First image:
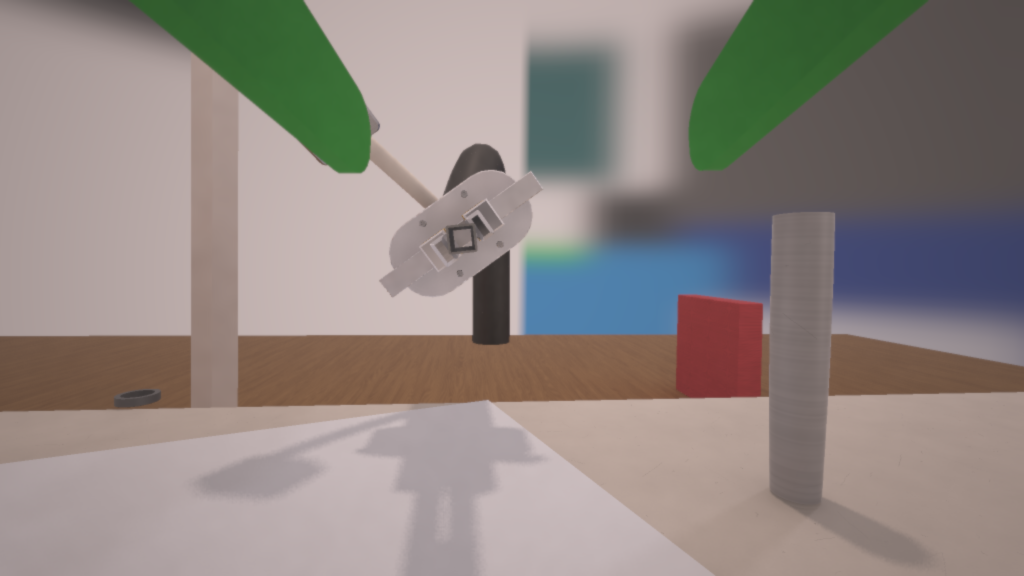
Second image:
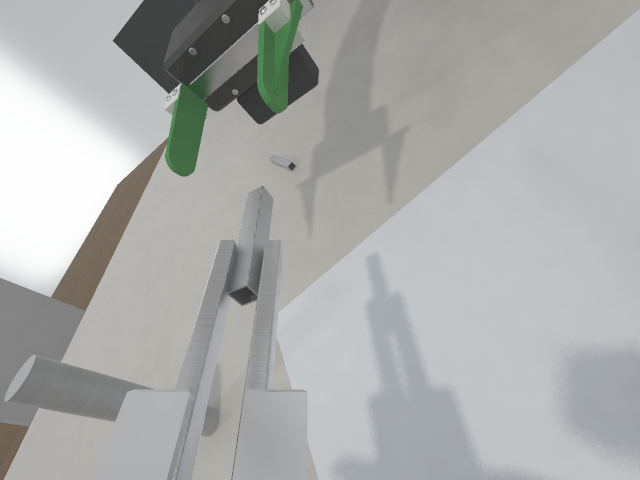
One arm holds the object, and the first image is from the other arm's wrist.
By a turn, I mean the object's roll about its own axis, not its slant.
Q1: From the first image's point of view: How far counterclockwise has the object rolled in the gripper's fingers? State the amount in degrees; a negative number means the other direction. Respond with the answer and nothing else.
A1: -30

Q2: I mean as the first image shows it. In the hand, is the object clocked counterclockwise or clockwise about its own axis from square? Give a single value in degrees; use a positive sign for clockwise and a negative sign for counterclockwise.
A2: 30

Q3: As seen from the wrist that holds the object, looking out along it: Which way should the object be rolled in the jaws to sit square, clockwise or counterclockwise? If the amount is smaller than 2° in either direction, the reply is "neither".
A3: Clockwise

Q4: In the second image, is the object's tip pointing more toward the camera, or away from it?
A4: Away

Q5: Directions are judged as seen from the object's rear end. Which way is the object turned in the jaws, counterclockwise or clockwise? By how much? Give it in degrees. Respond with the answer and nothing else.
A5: 30° counterclockwise
